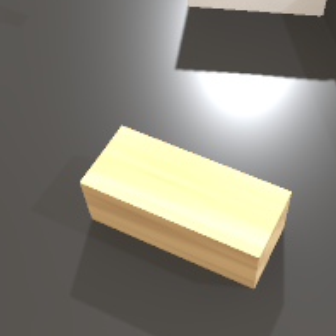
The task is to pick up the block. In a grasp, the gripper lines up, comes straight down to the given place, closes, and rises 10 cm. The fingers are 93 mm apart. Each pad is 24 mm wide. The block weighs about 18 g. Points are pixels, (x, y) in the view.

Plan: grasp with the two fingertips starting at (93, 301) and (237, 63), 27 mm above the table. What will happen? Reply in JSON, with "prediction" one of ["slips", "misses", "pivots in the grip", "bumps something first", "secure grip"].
{"prediction": "misses"}
